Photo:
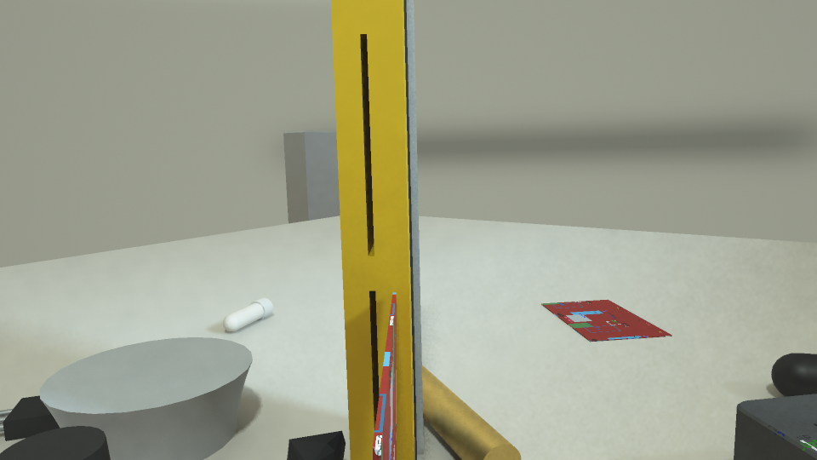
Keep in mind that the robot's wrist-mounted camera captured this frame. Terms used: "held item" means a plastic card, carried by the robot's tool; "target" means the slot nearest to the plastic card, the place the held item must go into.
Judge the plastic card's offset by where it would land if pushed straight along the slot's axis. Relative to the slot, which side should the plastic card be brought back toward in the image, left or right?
Left

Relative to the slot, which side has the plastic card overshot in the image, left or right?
Right

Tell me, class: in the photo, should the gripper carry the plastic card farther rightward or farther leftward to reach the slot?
It should carry it farther leftward.

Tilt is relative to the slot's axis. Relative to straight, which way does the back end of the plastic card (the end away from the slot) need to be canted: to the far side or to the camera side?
Far side

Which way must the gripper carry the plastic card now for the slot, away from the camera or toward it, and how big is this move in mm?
Away from the camera, 1 mm.
